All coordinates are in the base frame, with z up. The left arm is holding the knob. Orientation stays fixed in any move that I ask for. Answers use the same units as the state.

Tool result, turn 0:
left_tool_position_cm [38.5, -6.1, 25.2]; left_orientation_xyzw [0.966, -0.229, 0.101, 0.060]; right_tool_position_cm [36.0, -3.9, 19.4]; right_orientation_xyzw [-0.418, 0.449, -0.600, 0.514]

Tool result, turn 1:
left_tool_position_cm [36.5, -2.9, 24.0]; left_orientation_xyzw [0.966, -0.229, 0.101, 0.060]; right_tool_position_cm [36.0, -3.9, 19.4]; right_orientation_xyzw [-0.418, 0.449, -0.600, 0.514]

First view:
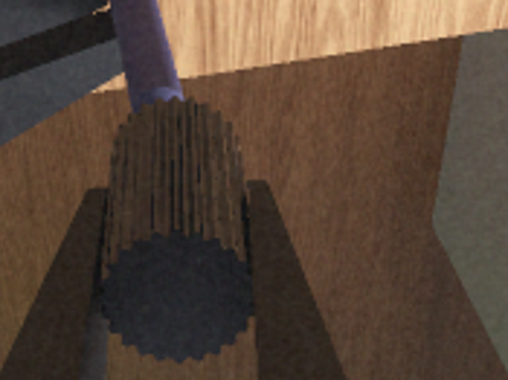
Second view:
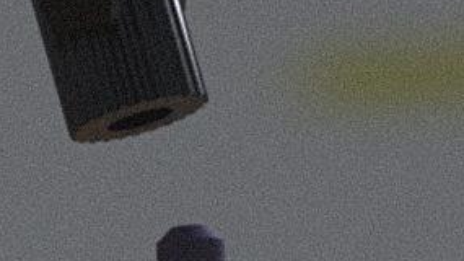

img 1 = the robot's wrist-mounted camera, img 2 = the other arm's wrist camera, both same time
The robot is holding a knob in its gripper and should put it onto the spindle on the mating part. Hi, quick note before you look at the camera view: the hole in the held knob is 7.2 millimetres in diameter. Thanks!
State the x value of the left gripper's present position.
36.5 cm
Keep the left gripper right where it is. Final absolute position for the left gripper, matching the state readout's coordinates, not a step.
[36.5, -2.9, 24.0]
